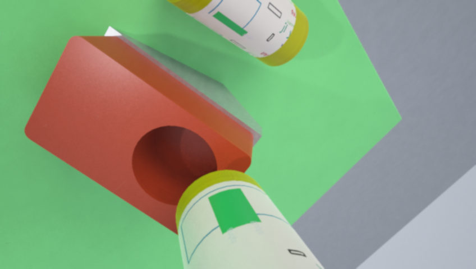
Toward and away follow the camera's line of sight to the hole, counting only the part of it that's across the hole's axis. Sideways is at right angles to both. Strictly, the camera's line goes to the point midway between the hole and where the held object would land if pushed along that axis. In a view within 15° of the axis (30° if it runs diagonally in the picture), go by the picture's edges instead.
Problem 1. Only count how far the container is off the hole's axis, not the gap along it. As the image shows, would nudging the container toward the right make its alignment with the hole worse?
Yes

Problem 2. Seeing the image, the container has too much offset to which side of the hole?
The right

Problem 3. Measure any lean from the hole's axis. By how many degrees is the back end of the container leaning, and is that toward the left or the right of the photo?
19°, toward the right.

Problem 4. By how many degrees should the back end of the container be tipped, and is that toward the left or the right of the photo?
19°, toward the left.

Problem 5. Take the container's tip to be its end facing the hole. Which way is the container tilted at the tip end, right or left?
Left

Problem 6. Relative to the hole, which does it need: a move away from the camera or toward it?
toward
